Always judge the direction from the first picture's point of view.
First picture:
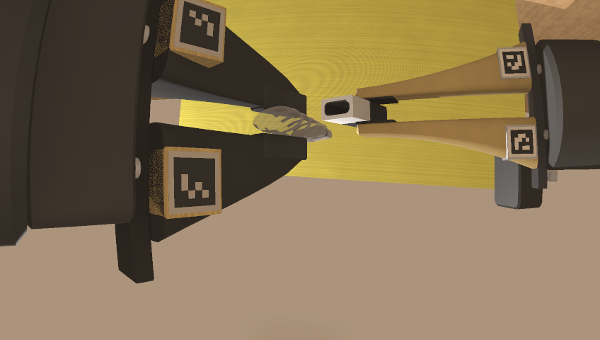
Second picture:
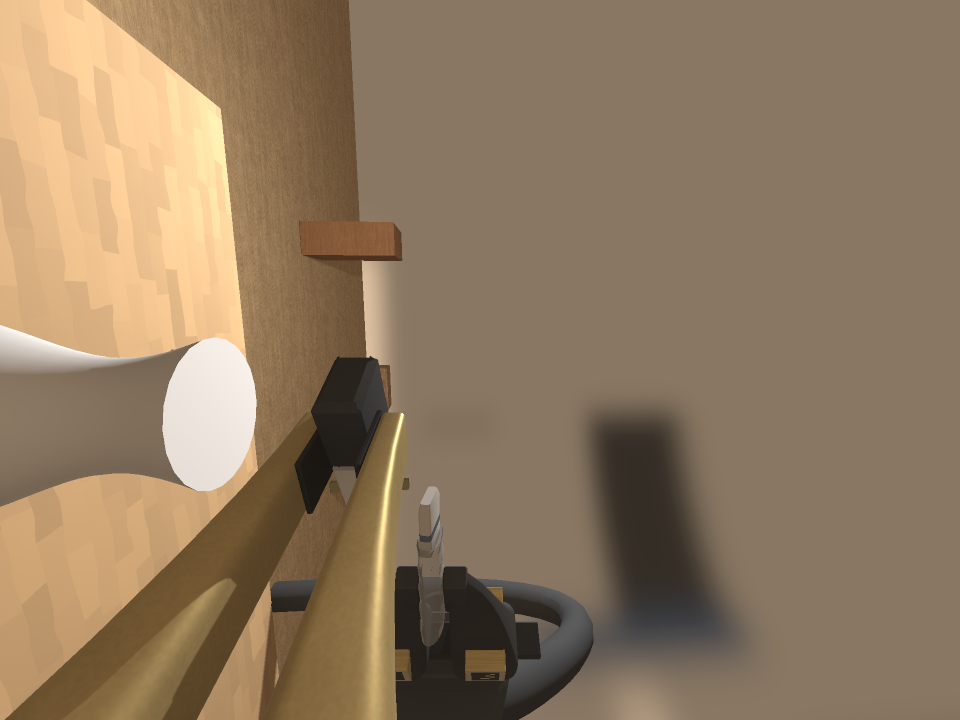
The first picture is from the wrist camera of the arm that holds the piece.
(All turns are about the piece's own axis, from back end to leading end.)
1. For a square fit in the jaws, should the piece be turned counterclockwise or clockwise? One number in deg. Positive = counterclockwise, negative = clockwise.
-9.5
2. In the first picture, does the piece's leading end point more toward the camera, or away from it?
Away
